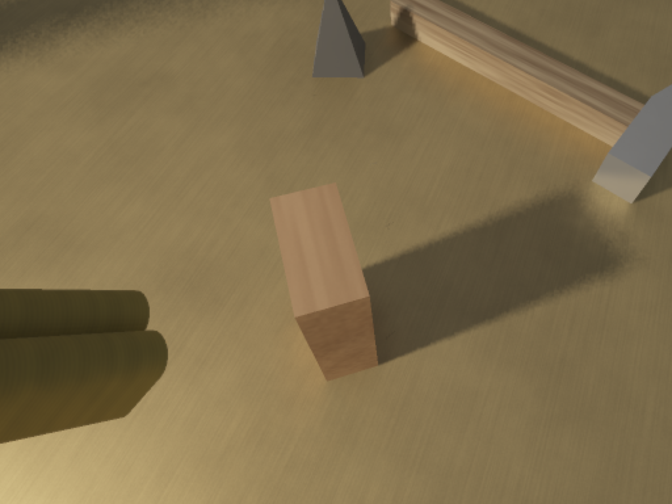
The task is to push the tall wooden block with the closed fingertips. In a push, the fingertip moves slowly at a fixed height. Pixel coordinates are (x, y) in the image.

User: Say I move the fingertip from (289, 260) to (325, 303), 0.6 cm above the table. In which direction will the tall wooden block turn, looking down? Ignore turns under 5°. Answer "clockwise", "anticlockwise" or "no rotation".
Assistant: no rotation
